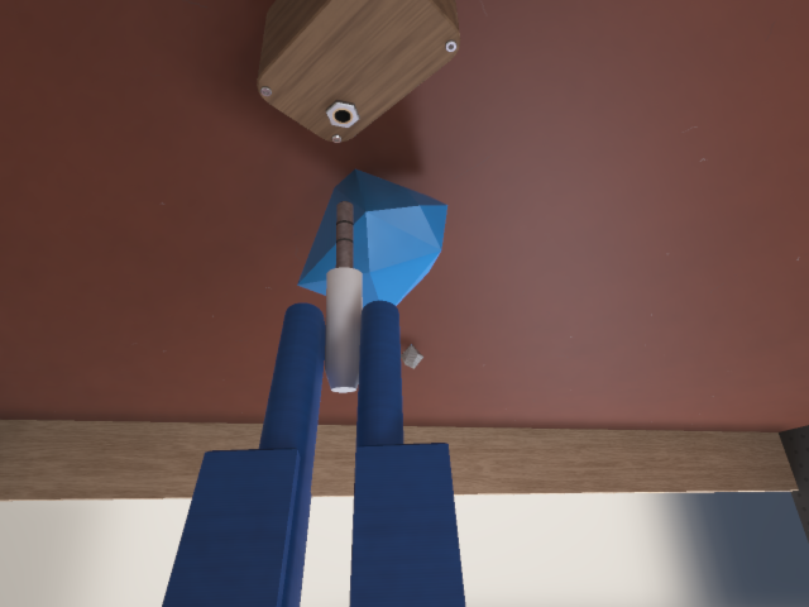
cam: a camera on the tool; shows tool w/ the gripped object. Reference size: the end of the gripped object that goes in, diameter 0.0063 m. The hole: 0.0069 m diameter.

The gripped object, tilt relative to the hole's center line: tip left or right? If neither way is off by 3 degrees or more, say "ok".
ok
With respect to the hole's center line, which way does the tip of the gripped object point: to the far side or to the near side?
Near side
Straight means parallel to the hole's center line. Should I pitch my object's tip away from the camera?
Yes.
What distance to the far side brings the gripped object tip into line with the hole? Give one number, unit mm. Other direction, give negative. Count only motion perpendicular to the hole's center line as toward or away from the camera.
-3
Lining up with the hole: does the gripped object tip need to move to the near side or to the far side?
Near side
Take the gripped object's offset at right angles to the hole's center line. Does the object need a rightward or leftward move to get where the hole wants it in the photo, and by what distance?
Leftward, 2 mm
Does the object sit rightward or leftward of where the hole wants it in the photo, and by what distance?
Rightward, 2 mm
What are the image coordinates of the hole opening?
(342, 116)
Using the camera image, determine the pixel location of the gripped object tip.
(345, 204)
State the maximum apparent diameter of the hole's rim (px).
17 px
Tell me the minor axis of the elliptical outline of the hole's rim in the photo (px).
13 px
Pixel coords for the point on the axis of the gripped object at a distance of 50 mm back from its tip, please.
(344, 327)
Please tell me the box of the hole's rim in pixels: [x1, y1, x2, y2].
[334, 109, 350, 122]
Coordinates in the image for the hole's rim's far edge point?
(342, 122)
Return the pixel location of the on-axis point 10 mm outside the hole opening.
(342, 134)
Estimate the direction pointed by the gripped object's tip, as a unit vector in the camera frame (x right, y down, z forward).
[-0.04, -0.93, 0.37]
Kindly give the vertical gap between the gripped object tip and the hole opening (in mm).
43 mm
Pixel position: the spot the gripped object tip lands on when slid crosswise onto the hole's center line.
(340, 198)
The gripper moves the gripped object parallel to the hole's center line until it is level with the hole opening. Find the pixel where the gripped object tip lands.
(347, 122)
